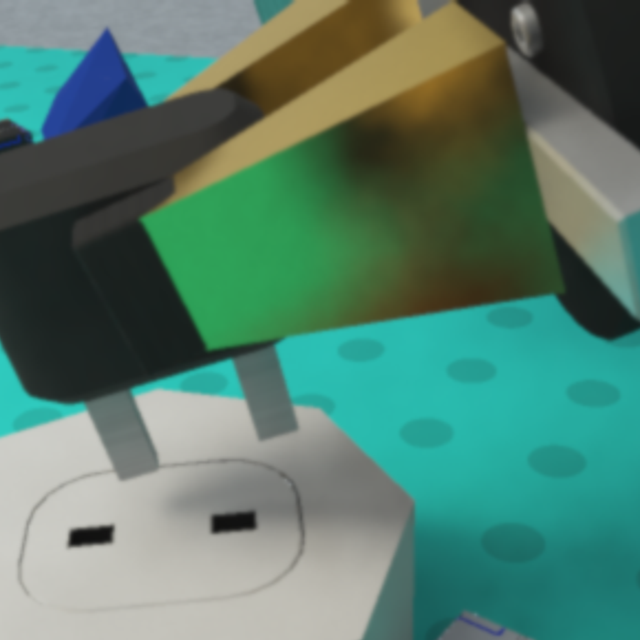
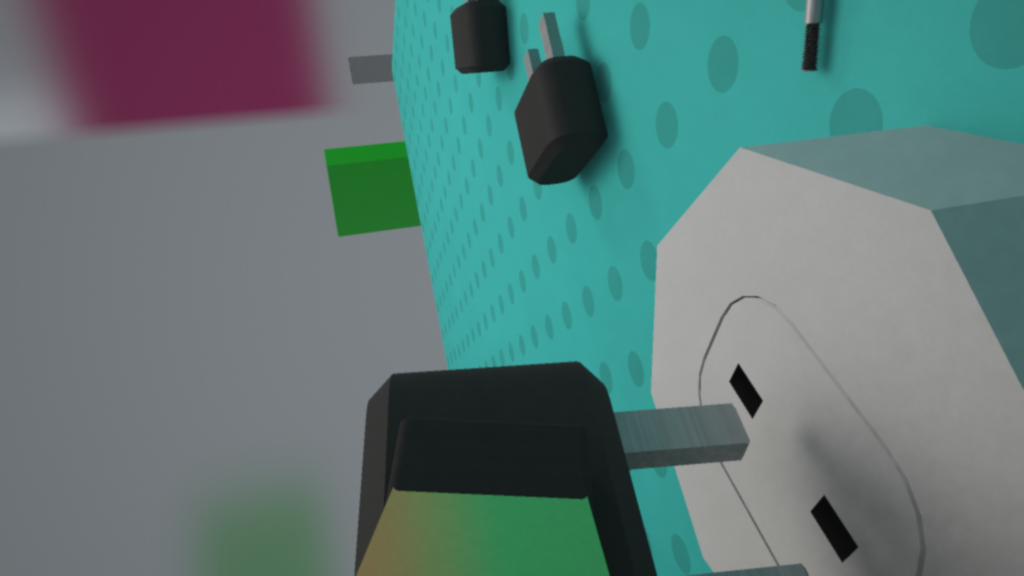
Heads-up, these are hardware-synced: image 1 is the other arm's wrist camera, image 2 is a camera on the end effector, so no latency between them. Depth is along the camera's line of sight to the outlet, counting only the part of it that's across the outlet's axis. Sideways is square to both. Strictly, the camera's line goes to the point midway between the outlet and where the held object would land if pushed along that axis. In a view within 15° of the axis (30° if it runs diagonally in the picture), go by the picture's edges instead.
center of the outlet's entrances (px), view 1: (162, 529)
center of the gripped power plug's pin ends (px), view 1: (208, 450)
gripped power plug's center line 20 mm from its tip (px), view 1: (167, 339)
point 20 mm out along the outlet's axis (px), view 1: (142, 419)
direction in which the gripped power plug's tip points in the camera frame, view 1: [0.25, 0.72, 0.64]
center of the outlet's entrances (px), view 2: (785, 454)
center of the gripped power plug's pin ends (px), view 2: (772, 506)
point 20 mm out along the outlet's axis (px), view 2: (656, 487)
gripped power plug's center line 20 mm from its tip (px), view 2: (611, 522)
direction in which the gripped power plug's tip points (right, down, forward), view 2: [0.99, -0.05, 0.10]
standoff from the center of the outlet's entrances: 10 mm
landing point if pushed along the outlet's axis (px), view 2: (839, 488)
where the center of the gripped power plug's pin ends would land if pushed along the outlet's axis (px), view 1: (215, 501)
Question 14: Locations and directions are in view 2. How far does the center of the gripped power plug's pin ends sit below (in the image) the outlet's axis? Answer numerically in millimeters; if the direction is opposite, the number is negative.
6
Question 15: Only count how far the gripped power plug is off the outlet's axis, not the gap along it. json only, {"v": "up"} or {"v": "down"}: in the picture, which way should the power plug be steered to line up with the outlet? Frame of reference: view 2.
{"v": "up"}
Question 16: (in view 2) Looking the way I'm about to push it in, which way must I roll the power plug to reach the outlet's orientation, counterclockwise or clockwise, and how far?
Clockwise, 4°.
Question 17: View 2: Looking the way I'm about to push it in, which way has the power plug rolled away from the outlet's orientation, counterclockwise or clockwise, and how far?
Counterclockwise, 4°.
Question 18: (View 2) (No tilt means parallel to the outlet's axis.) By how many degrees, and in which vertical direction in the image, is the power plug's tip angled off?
9° down
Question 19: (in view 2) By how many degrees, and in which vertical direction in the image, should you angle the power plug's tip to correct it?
9° up
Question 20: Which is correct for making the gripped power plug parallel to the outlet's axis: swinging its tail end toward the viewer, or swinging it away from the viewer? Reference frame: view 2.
toward
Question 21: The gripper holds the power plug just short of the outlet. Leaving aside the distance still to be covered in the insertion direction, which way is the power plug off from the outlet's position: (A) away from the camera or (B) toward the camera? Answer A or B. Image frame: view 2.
B
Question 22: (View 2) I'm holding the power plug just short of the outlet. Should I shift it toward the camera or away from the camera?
I should shift it away from the camera.
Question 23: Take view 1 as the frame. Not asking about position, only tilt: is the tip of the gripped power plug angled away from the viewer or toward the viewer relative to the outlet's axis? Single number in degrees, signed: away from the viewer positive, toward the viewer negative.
1
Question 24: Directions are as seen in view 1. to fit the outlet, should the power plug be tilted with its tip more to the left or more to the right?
left
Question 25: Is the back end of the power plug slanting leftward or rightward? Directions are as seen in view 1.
It slants leftward.
